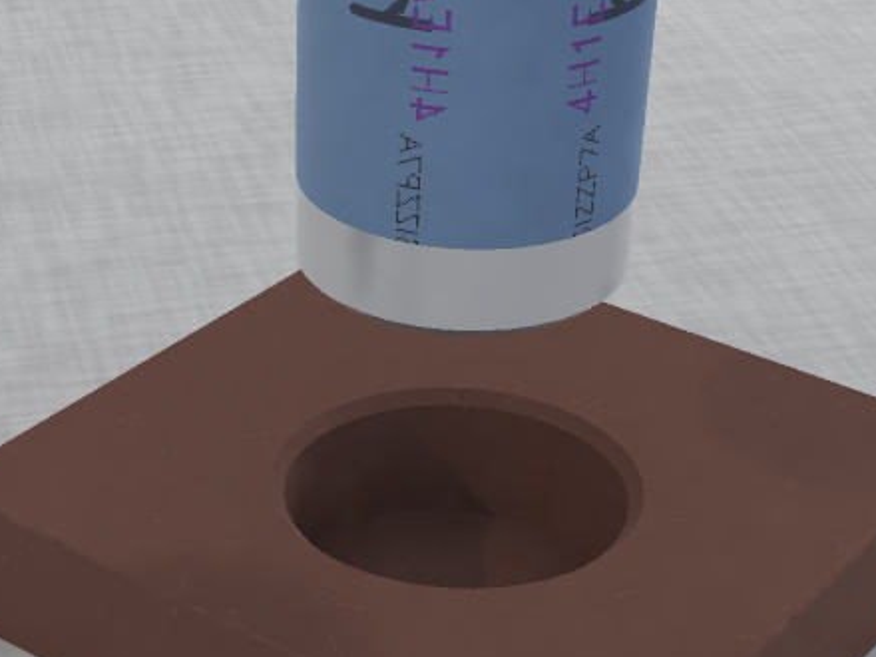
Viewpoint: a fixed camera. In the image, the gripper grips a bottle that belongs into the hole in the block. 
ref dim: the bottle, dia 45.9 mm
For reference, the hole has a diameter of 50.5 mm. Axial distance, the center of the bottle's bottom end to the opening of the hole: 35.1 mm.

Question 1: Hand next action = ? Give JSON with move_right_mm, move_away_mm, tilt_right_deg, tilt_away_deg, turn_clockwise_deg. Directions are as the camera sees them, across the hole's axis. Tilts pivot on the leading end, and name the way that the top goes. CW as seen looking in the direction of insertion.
{"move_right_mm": 1.1, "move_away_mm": -0.7, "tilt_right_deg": 0, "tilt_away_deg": 0, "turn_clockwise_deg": 0}
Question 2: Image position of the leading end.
(461,263)
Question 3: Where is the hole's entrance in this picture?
(456,481)
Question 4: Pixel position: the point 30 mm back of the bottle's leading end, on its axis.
(472,56)
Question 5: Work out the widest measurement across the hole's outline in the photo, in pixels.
345 px
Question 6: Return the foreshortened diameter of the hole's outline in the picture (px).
184 px
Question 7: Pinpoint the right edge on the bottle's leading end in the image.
(613,270)
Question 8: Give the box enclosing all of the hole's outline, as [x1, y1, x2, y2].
[284, 394, 629, 580]
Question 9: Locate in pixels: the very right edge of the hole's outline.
(630,490)
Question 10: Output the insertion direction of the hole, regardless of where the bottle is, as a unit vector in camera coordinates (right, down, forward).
[0.00, 0.82, 0.57]
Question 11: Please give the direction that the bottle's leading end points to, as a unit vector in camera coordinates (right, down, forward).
[0.00, 0.82, 0.57]
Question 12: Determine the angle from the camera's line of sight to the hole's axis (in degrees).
58°
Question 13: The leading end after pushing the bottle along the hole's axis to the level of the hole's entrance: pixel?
(448,478)
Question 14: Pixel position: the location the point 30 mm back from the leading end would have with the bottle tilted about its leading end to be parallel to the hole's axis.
(472,56)
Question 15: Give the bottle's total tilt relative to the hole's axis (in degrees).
0°
